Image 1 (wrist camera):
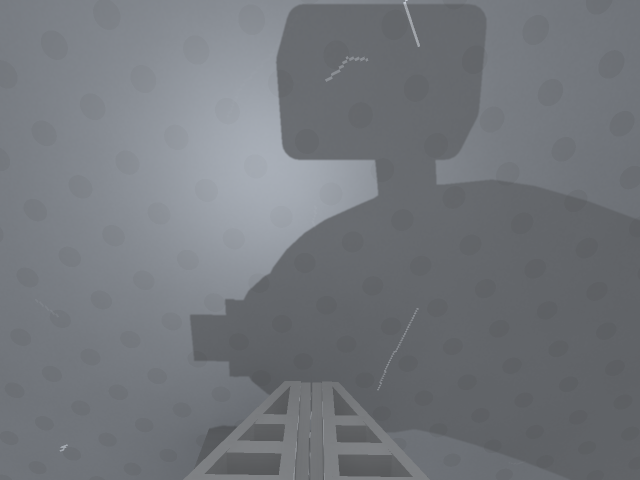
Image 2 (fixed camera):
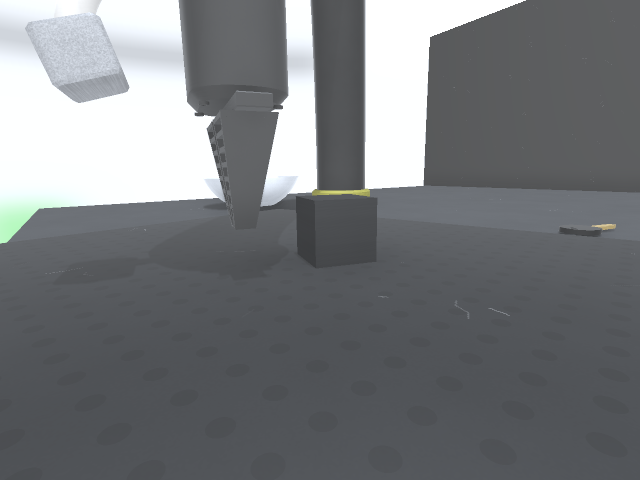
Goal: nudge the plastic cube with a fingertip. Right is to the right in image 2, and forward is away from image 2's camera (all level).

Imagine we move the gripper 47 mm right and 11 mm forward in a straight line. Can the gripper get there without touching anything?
No.
